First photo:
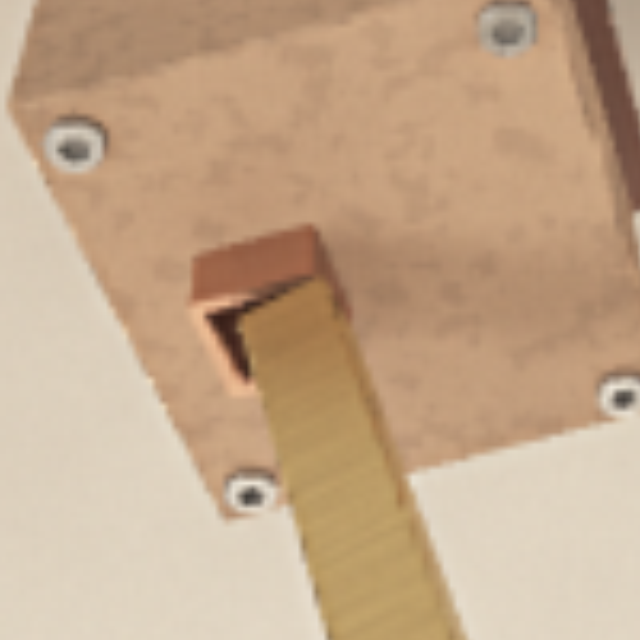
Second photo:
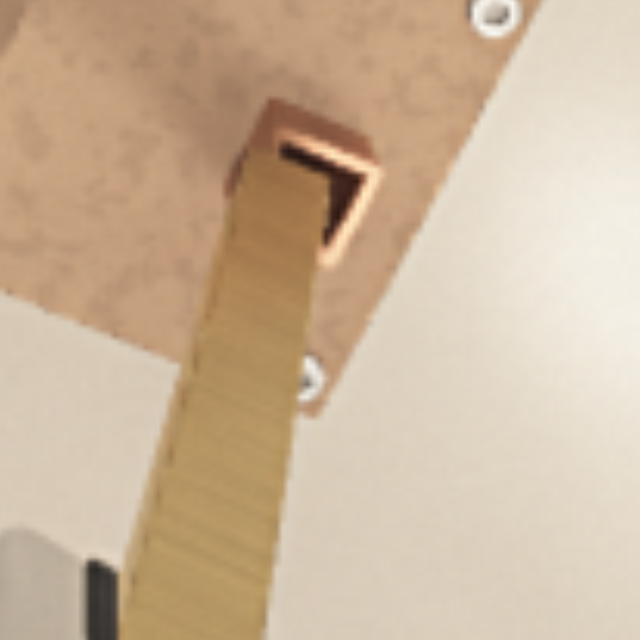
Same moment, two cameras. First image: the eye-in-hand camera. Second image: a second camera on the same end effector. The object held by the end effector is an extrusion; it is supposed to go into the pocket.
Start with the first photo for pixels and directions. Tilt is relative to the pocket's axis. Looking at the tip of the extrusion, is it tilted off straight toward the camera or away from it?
Away

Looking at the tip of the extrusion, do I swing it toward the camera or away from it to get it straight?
Toward

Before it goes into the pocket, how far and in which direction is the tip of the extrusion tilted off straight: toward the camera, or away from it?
5° away from the camera

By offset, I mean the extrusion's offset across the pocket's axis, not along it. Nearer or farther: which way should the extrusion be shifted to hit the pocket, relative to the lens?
Farther

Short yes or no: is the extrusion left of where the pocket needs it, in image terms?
No

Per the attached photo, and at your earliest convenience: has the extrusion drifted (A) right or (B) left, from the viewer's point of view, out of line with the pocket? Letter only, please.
A

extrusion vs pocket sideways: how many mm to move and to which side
3 mm, left

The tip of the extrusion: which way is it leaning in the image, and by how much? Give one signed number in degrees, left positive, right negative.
12°
